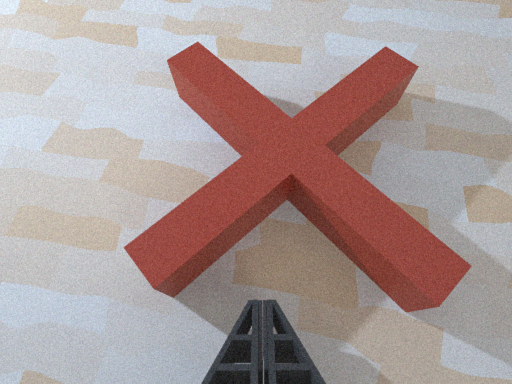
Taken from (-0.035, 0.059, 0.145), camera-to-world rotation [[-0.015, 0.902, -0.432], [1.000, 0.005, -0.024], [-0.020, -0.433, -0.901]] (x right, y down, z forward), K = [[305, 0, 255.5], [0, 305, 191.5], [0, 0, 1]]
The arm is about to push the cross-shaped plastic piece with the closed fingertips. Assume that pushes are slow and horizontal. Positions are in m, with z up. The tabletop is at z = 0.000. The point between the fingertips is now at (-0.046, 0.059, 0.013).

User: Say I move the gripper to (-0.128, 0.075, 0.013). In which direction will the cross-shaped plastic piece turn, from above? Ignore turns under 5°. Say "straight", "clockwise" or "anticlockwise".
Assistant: straight

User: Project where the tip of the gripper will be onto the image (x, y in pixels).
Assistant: (293, 142)

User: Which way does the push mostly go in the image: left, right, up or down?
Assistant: up

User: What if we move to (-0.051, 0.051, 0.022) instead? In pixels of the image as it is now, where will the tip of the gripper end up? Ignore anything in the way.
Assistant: (242, 291)

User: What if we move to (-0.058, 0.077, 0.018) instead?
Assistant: (307, 278)

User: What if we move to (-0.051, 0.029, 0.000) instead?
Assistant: (197, 298)

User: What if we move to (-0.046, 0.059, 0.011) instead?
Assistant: (262, 310)

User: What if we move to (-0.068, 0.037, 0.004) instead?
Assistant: (216, 259)
